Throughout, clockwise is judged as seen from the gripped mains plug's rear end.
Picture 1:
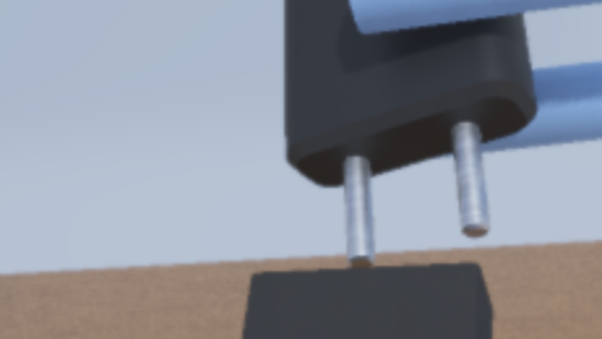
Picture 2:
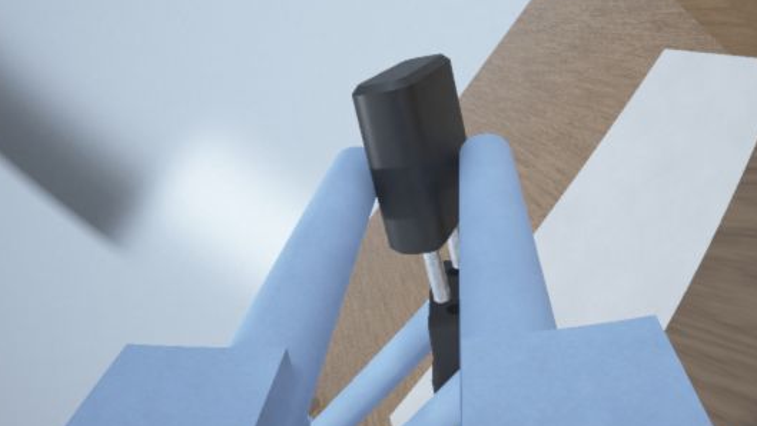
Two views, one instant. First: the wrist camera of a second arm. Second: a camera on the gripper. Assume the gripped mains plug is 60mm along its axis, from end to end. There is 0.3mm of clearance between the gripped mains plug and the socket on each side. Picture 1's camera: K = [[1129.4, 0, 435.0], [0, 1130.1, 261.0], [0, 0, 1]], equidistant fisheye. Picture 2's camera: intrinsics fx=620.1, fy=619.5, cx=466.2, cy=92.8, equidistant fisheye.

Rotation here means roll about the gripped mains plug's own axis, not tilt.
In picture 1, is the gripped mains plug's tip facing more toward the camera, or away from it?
toward
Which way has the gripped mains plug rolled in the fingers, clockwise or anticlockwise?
clockwise
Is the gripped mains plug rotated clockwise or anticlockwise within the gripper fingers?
clockwise
